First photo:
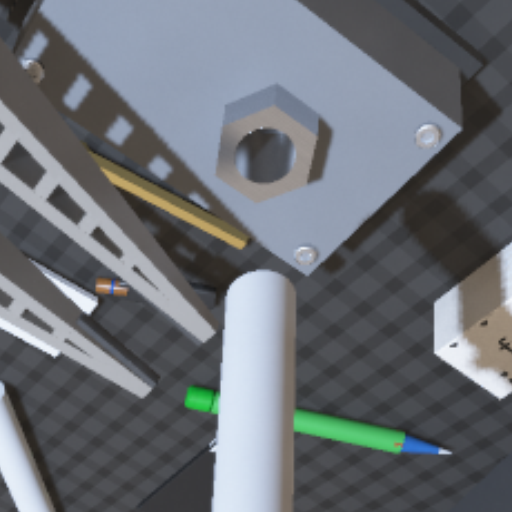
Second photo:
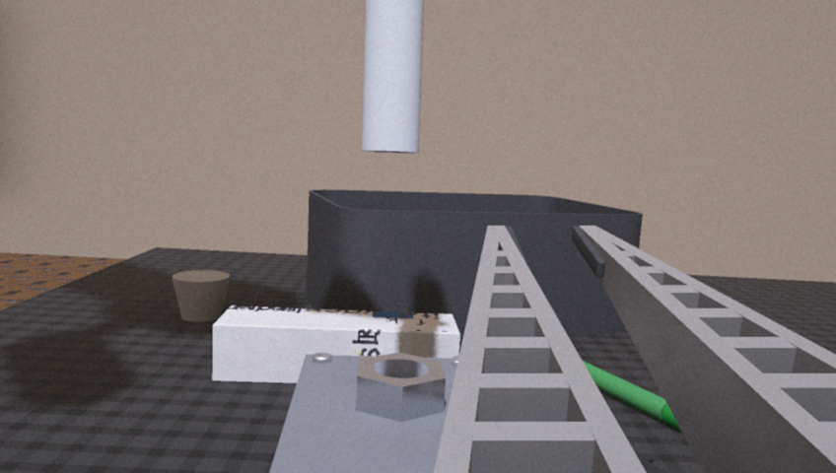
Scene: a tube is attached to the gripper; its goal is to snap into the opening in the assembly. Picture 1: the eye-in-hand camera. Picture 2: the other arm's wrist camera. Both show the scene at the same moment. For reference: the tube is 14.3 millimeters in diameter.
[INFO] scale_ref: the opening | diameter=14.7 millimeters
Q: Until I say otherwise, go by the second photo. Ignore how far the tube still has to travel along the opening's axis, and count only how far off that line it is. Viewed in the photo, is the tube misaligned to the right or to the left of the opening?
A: Left
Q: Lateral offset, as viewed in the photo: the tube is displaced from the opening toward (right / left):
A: Left
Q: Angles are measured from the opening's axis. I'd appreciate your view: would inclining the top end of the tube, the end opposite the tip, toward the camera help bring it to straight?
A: Yes
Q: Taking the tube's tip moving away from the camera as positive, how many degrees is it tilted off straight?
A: -3°
